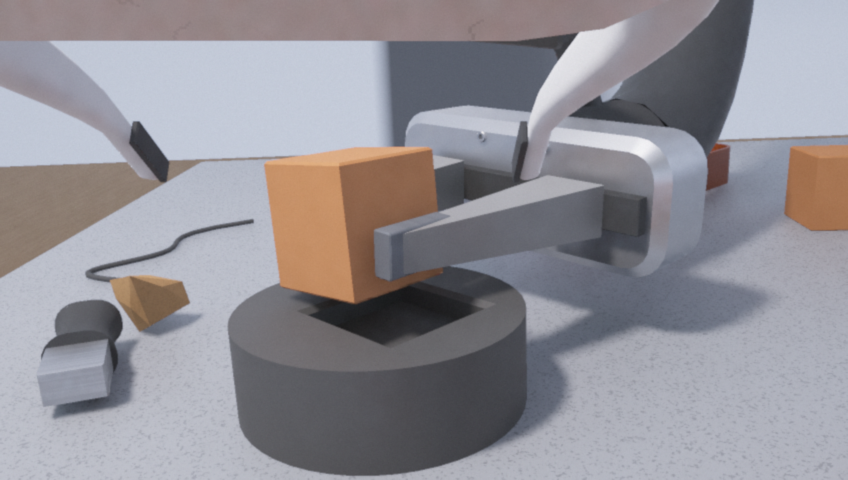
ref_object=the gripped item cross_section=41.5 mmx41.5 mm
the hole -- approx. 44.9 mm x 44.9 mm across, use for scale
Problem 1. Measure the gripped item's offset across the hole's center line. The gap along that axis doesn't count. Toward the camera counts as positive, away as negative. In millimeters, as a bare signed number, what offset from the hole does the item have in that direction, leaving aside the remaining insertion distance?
-14

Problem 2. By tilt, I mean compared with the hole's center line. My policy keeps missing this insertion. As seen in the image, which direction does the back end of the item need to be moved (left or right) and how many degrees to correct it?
Right, 3 degrees

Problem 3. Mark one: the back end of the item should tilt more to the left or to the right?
right

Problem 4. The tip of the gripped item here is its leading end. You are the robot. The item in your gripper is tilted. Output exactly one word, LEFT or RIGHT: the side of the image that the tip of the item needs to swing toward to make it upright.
LEFT

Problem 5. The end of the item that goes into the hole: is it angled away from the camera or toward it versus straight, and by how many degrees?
Toward the camera, 4°

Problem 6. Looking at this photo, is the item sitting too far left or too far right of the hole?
It's sitting too far left.

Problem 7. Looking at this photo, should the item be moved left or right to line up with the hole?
It should be moved right.

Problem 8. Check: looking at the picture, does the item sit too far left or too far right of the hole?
Too far left
